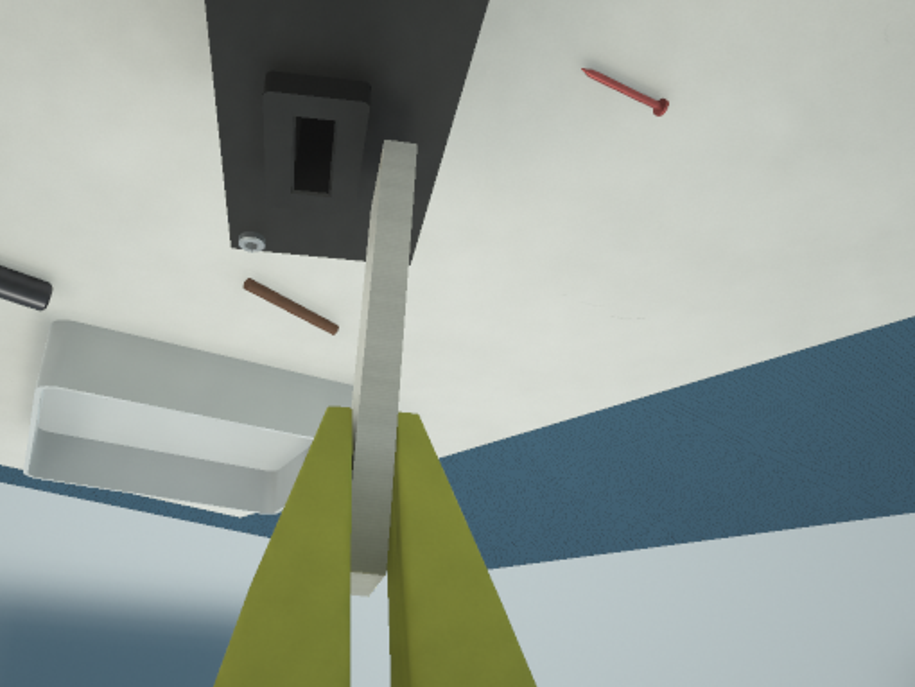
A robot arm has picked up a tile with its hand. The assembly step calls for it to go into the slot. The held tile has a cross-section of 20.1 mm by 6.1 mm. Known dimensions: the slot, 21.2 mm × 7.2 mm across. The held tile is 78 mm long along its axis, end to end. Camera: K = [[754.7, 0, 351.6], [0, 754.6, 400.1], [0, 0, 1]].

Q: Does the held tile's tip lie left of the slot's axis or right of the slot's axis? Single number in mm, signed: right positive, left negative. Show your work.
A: Leading end at (392, 177), slot at (313, 159)
Gap along the axis ≈ 2.4 mm
Pushed straight in, it lands at (393, 167)
Its miss has a component of 80.7 px right
Scale that way ≈ 5.13 px/mm
Offset = 80.7 / 5.13 = 15.7 mm
=> +15.7

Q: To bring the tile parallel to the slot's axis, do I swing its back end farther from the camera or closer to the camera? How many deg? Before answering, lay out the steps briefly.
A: Leading end at (392, 177)
50 mm back along its center line: (372, 414)
If it were straight, that would be at (382, 416)
The difference has a component of 2.0 px closer to the camera
At about 2.18 px/mm, that's 2.0 / 2.18 = 0.9 mm
Its back end leans asin(0.9 / 50) = 1° that way, so its leading end points farther from the camera
=> Farther, 1°

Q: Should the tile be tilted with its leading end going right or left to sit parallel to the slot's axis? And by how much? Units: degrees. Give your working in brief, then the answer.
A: Leading end at (392, 177)
50 mm back along its center line: (372, 414)
If it were straight, that would be at (382, 416)
The difference has a component of 10.3 px left
At about 5.93 px/mm, that's 10.3 / 5.93 = 1.7 mm
Its back end leans asin(1.7 / 50) = 2° that way, so its leading end points right
=> Left, 2°
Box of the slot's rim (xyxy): [293, 118, 335, 195]
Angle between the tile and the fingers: 26°
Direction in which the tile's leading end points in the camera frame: [0.09, -0.91, 0.40]
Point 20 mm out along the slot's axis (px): (304, 246)
